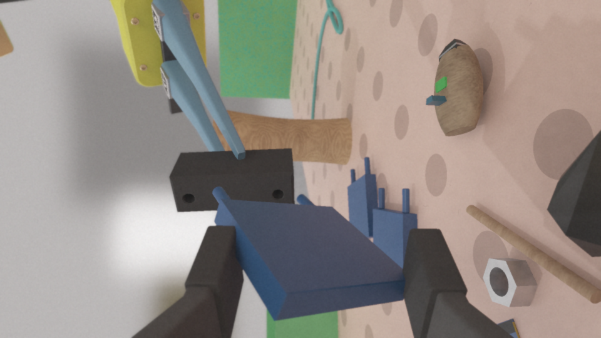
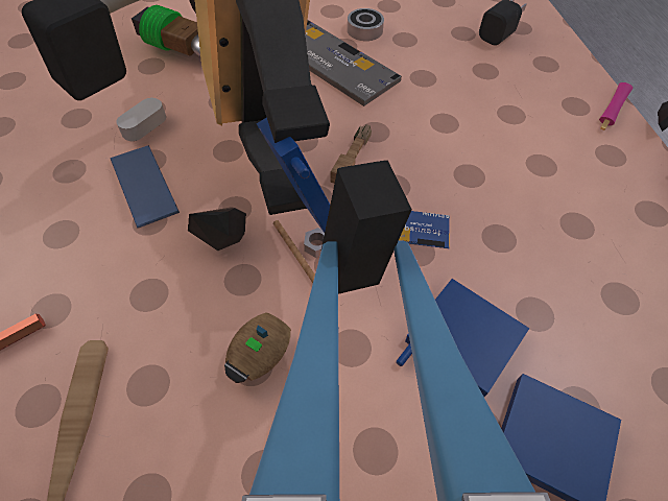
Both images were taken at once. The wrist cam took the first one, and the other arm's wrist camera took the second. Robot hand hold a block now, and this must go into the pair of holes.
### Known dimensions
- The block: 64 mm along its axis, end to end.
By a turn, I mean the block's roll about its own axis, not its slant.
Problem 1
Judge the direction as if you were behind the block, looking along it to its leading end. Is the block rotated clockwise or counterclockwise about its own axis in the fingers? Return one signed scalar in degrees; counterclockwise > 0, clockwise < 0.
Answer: -24
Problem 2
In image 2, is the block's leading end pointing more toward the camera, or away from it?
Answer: Toward
